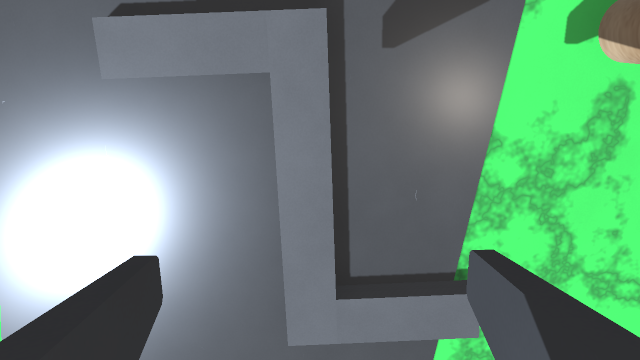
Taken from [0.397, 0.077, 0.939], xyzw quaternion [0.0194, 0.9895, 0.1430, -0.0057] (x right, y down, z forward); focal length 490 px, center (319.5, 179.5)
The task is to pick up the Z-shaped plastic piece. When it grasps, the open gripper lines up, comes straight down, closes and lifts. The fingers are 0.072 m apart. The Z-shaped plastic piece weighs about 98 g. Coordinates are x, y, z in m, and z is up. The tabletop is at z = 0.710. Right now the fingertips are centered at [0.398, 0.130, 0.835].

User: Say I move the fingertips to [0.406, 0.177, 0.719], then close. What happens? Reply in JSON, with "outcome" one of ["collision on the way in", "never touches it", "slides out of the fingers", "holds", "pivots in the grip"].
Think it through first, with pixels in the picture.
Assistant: Open fingertips: [227, 251] and [374, 249]
Their height above the table: 0.009 m
Way in: clear.
The fingers overlap it by 0.006 m from their tips.
Width at the pads: 0.024 m
Once gripped, the pads press on it head-on.
Weight: about 98 g
Center of mass: [305, 189], 0.031 m horizontally from the middle of where it's gripped
The pads can hold that.
Answer: {"outcome": "holds"}

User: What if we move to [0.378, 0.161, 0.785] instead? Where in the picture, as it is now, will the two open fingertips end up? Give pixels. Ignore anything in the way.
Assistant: [273, 287] and [478, 283]
